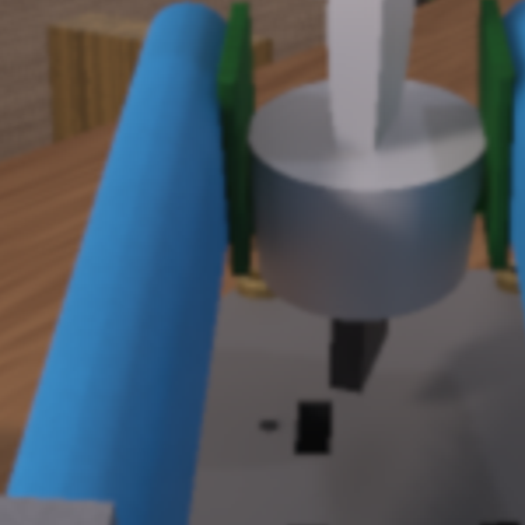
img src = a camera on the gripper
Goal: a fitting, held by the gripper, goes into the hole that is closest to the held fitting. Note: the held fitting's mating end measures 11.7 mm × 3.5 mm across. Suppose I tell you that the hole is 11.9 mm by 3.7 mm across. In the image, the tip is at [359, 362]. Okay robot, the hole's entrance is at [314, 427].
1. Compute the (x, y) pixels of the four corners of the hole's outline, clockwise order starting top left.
[298, 401], [332, 400], [330, 454], [293, 454]

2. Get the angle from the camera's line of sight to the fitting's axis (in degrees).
55.8°

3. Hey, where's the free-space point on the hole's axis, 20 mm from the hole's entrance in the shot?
[308, 254]

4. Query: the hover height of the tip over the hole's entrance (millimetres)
6 mm

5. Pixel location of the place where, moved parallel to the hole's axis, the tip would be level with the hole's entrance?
[359, 410]

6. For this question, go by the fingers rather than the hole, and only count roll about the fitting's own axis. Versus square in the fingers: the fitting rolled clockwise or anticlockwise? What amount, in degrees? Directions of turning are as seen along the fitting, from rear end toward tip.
clockwise, 14.4°

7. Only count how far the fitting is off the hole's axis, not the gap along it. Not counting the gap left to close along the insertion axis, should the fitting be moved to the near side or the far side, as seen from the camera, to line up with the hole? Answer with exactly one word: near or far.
near

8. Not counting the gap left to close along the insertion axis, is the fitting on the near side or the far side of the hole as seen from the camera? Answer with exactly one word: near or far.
far

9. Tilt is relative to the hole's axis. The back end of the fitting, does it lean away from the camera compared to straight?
No

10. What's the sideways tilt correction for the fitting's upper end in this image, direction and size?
Left, 2.7°

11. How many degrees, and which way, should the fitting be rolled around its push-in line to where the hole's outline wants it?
14.2° counterclockwise.

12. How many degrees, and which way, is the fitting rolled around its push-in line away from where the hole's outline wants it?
14.2° clockwise.
